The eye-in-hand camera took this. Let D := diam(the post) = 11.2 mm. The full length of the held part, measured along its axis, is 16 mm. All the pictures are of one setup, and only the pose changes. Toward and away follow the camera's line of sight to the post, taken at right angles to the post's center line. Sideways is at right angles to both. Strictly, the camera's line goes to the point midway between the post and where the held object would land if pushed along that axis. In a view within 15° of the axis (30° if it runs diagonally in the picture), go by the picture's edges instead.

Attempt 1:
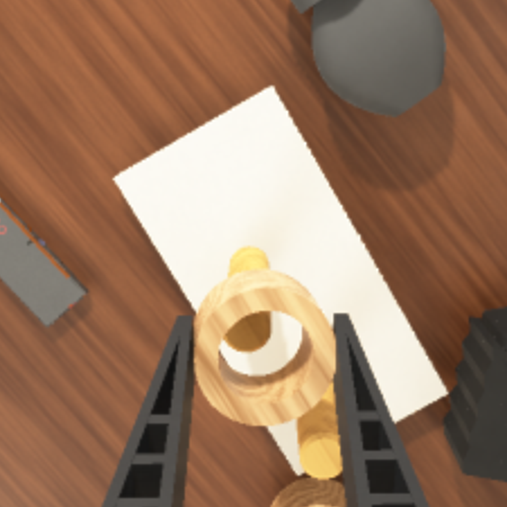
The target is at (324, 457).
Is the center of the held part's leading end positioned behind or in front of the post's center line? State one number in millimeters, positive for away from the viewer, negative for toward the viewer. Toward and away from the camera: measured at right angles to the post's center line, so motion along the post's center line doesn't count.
-31.1
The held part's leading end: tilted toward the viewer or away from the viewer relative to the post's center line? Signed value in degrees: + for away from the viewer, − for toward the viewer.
1
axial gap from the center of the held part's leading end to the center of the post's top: 1.9 mm

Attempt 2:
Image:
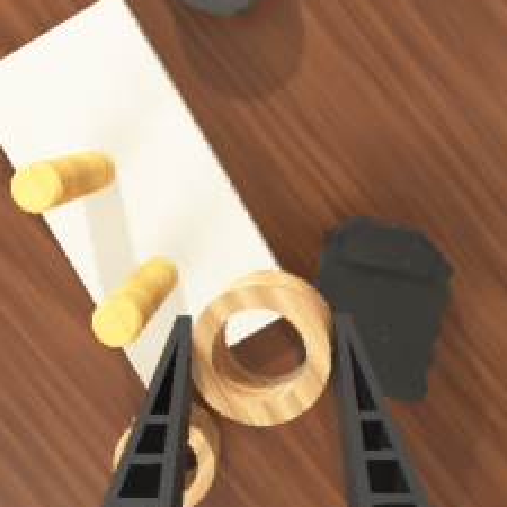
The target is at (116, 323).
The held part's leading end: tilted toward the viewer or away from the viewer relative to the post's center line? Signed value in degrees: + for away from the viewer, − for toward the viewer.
-3
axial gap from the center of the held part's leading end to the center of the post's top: 4.0 mm

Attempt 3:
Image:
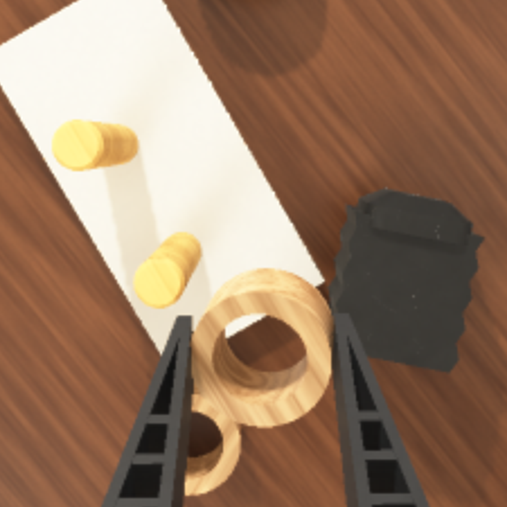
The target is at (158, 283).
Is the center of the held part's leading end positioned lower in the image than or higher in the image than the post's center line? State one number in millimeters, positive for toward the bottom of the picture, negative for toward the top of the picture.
9.8
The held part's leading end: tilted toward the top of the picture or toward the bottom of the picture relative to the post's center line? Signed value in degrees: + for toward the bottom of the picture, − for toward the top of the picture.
-8
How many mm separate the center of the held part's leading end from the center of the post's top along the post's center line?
Can't tell exactly from nearly end-on: roughly 0 to 16 mm. A look from the side would settle it.

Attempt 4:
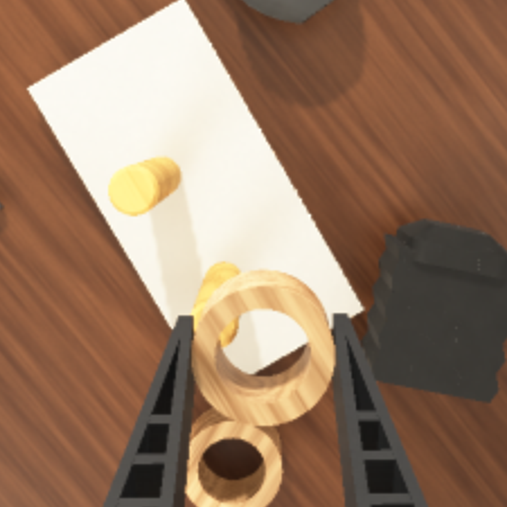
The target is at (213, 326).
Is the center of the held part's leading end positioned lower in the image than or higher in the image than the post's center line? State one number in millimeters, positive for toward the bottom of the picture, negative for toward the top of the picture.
0.4
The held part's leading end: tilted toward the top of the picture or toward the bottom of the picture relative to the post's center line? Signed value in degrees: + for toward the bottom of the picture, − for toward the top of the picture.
-2
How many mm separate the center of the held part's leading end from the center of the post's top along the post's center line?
Can't tell exactly from nearly end-on: roughly 0 to 20 mm. A look from the side would settle it.

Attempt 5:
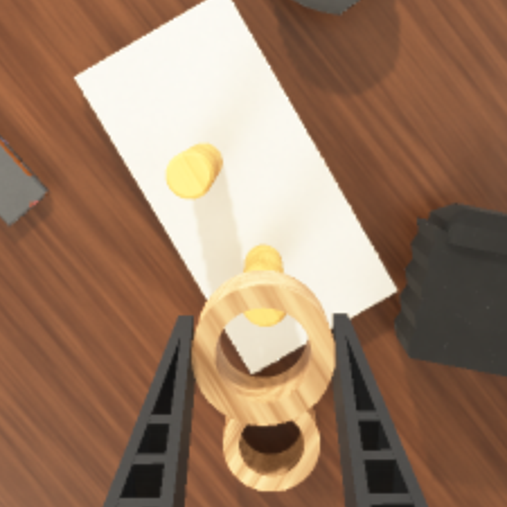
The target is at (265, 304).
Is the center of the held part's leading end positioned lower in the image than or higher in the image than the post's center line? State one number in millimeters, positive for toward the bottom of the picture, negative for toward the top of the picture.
3.1
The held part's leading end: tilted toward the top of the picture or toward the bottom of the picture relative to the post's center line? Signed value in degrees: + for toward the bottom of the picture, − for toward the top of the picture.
0
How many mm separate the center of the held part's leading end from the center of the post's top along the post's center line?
Can't tell exactly from nearly end-on: roughly 9 to 30 mm. A look from the side would settle it.

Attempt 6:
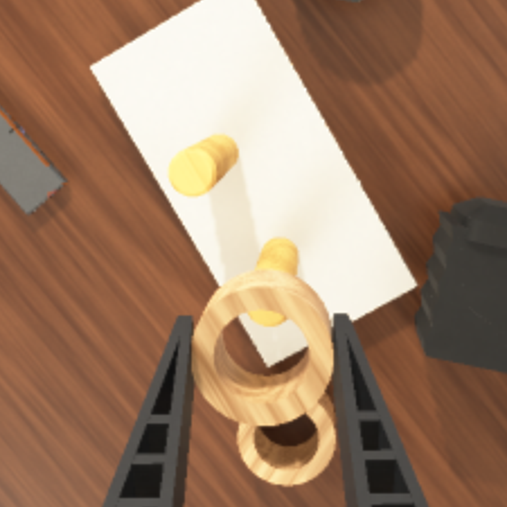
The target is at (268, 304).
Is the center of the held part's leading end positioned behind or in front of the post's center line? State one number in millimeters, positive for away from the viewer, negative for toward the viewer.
3.1
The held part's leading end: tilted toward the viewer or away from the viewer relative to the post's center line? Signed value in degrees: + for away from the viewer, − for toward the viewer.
0
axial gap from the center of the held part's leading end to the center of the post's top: 11.8 mm

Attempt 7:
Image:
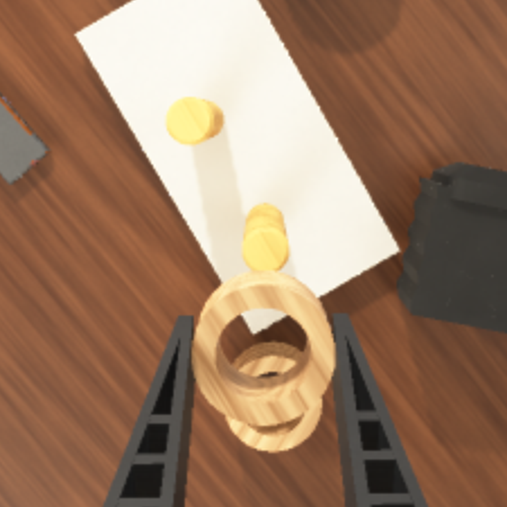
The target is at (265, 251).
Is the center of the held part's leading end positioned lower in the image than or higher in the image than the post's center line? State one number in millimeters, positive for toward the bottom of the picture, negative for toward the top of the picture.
15.7
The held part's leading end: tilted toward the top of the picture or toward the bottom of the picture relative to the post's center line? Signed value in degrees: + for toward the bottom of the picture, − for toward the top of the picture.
0
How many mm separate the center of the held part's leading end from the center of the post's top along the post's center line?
Can't tell exactly from nearly end-on: roughly 8 to 29 mm. A look from the side would settle it.
